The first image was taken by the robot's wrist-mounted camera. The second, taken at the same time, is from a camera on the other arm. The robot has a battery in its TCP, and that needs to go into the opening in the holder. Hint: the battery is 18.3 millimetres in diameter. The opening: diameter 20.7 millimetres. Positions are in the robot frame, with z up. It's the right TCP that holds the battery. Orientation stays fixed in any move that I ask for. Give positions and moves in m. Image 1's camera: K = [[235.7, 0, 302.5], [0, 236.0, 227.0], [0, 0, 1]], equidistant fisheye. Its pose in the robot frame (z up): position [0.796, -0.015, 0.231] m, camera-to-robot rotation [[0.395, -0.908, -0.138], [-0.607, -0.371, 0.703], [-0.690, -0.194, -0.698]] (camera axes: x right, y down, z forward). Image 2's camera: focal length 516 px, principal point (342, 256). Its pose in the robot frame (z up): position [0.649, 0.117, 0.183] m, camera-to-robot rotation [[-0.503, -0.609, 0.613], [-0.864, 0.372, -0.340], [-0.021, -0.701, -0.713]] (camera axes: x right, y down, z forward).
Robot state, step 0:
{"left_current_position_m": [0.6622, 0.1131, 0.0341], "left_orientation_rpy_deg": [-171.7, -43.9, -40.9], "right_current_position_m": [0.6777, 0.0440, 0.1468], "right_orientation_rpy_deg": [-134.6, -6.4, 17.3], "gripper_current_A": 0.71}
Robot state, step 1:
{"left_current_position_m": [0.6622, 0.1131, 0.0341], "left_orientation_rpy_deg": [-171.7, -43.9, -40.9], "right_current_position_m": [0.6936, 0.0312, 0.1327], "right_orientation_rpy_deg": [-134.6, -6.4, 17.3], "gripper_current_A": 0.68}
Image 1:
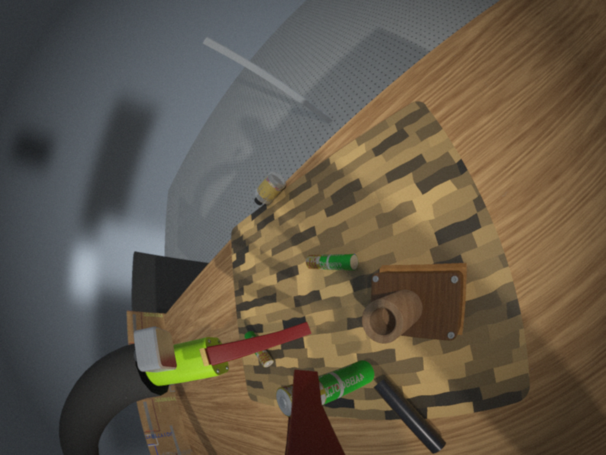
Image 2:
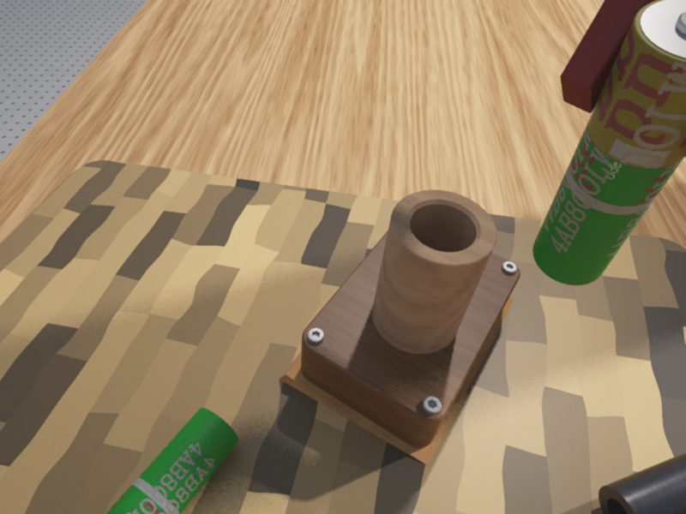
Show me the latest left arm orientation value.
[-171.7, -43.9, -40.9]
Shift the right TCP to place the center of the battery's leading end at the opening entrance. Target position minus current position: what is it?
[0.0342, 0.0126, -0.0093]
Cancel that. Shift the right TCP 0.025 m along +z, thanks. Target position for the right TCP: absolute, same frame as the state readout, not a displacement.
[0.6936, 0.0312, 0.1577]
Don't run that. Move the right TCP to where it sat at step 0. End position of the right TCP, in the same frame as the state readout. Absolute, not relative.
[0.6777, 0.0440, 0.1468]
